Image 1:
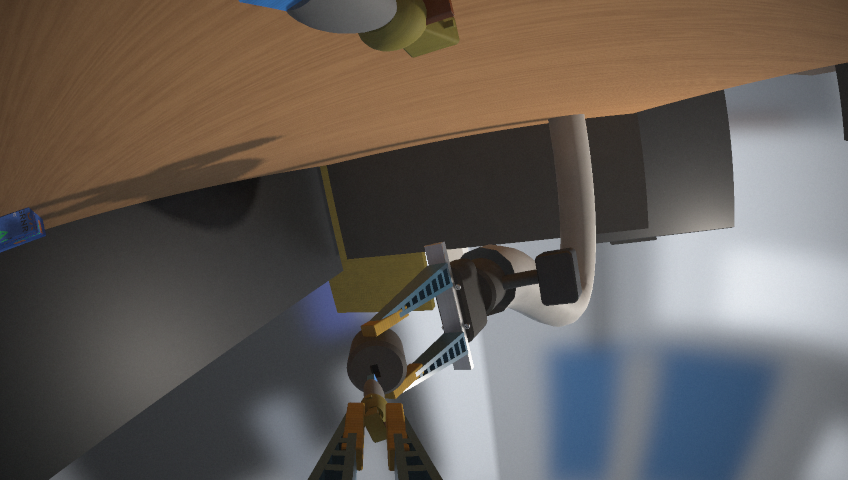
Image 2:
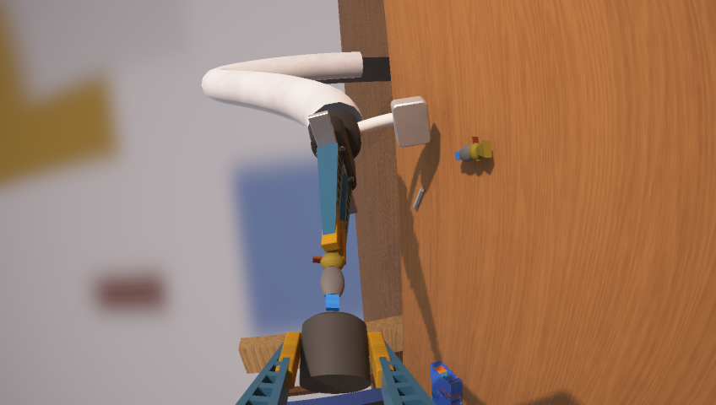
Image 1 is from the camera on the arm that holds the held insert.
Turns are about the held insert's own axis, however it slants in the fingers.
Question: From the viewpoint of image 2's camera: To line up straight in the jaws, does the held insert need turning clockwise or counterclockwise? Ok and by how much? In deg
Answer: counterclockwise, 22°
